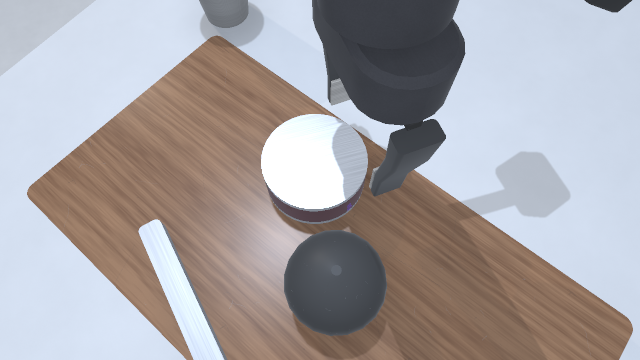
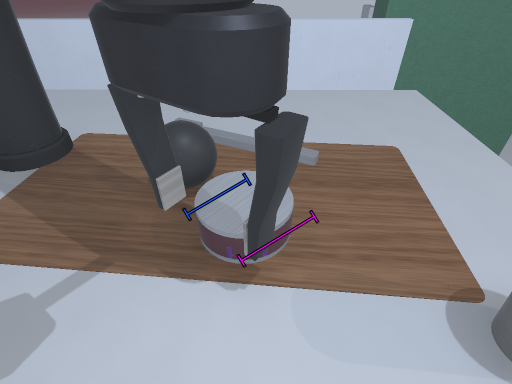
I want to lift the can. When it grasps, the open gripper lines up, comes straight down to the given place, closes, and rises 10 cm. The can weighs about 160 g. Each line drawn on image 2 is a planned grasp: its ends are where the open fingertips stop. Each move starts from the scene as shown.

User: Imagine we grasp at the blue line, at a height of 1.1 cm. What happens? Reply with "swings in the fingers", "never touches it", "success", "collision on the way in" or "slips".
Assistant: slips

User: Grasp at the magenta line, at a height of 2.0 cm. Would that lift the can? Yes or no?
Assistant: No
